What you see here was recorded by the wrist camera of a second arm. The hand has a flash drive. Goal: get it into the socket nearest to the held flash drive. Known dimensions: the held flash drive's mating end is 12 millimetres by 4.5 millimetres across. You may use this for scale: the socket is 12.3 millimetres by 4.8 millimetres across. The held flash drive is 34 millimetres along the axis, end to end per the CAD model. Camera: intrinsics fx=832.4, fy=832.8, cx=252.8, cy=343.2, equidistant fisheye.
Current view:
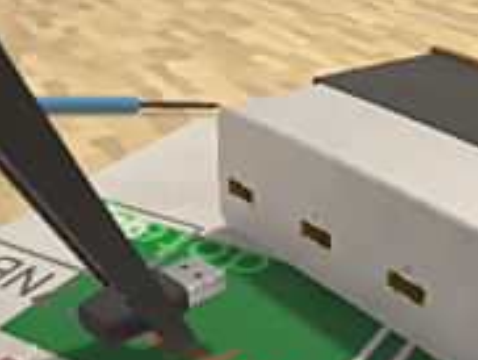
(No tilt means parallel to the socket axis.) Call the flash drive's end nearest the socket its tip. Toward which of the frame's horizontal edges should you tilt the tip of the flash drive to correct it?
Toward the bottom edge

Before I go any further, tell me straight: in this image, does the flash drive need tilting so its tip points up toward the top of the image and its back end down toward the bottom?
No

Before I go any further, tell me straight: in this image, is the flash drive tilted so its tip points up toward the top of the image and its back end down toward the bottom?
Yes

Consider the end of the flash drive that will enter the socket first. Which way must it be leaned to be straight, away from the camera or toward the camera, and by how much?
Toward the camera, 4°

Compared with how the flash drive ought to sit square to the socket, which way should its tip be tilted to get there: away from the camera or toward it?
Toward it

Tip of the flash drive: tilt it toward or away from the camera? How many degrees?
Toward, 4°
